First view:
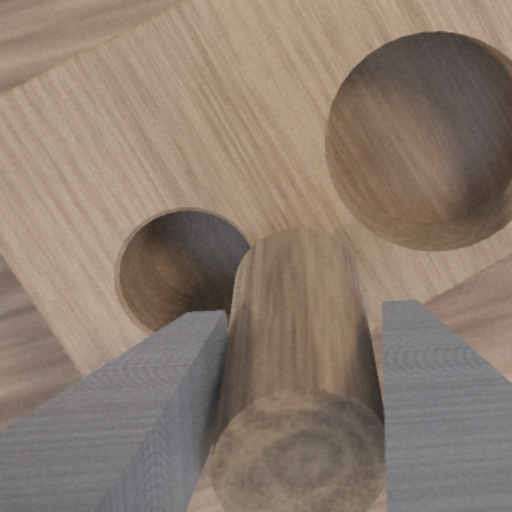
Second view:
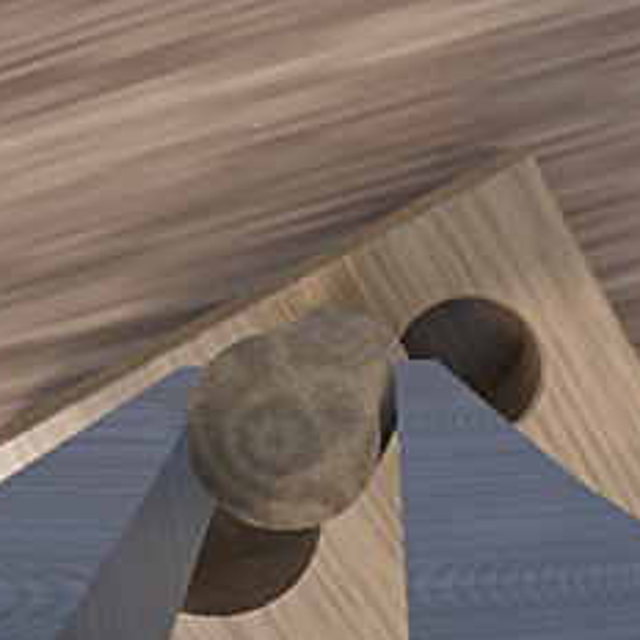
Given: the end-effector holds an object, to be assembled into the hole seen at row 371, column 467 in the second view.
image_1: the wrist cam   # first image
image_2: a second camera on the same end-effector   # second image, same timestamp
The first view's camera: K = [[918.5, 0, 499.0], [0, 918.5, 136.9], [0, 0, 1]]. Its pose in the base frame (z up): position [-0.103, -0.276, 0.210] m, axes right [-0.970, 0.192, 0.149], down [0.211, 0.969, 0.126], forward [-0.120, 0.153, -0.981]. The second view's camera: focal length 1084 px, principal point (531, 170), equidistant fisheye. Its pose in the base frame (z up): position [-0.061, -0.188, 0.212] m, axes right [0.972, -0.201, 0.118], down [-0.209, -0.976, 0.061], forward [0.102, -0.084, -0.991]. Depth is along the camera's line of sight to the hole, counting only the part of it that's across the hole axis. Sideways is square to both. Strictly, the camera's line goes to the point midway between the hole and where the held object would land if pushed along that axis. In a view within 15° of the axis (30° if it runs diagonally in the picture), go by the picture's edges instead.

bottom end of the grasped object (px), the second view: (342, 380)
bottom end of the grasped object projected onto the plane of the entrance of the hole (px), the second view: (344, 370)
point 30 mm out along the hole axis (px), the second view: (480, 420)
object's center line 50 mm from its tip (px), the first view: (302, 437)

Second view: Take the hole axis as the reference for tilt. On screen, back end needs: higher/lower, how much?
Lower, 8°

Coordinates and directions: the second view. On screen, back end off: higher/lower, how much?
Higher, 8°
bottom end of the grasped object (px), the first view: (298, 285)
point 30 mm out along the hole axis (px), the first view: (154, 328)
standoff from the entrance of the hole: 6.6 mm

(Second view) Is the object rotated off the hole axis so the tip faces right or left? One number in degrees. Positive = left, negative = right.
-4

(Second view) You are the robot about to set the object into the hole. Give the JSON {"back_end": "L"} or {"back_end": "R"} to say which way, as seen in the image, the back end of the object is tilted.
{"back_end": "L"}
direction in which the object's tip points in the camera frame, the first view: [-0.22, -0.27, 0.94]
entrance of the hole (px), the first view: (188, 277)
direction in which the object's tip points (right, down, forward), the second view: [-0.04, 0.08, 1.00]
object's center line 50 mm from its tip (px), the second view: (289, 424)
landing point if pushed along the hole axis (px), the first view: (300, 275)
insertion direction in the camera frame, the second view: [-0.12, -0.06, 0.99]
